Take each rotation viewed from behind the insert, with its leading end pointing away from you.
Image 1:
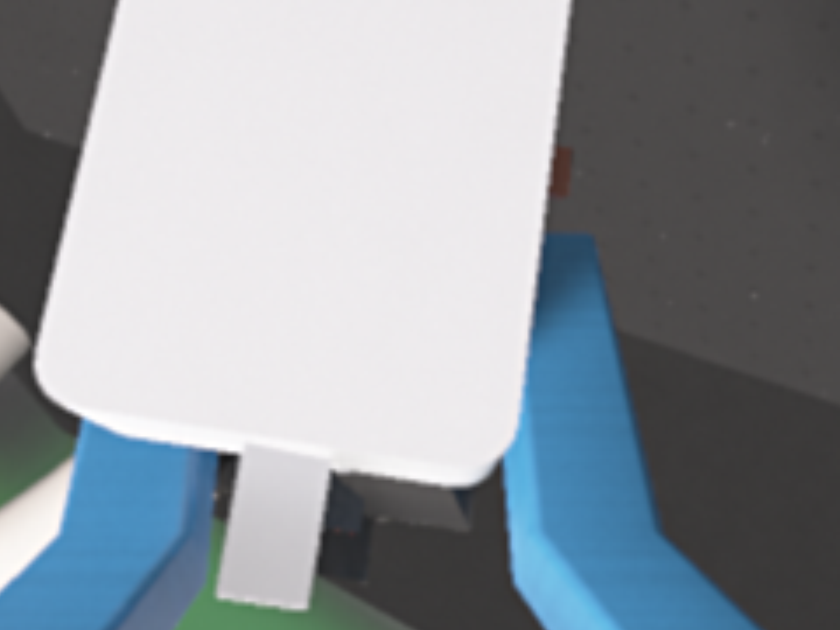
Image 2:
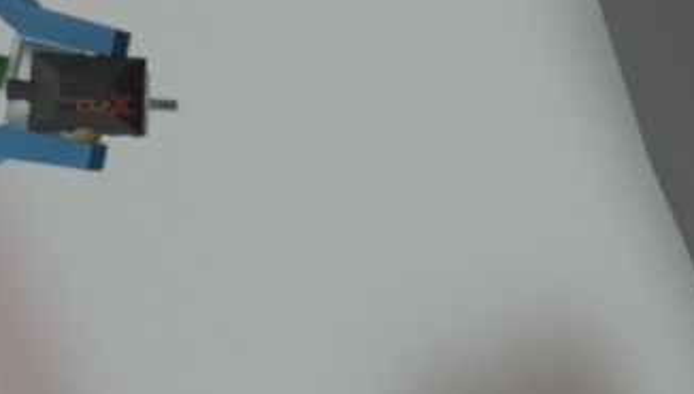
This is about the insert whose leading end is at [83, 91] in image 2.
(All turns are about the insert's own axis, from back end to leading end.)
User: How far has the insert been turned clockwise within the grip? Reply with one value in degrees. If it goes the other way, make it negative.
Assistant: 9
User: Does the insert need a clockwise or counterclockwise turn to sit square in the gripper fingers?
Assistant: counterclockwise
